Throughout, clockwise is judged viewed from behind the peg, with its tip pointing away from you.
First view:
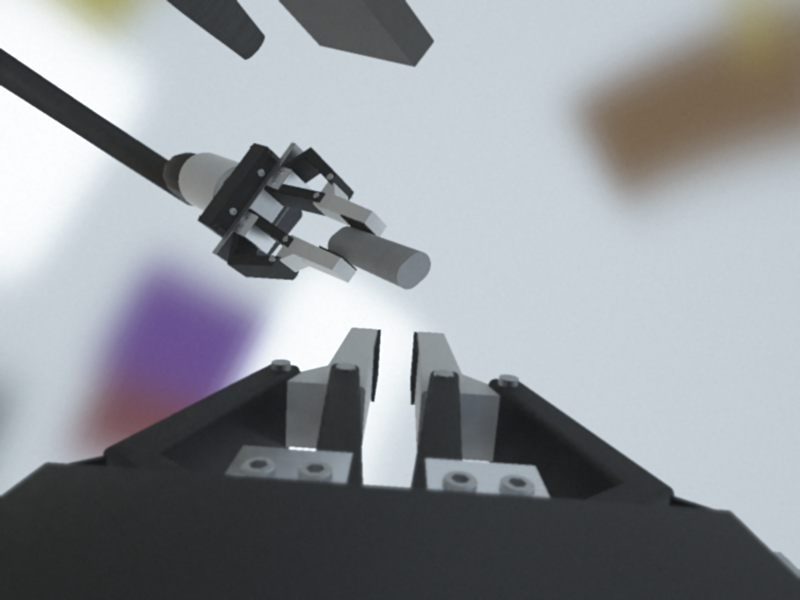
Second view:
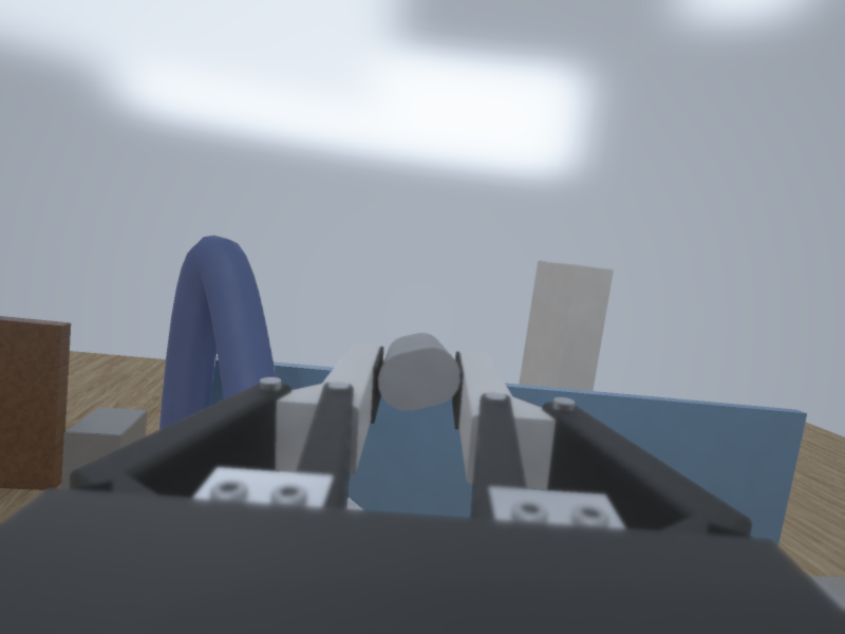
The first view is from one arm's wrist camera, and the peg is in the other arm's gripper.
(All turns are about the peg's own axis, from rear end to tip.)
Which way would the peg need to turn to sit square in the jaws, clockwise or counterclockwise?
clockwise
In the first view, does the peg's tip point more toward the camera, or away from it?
toward
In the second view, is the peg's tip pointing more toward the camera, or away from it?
away
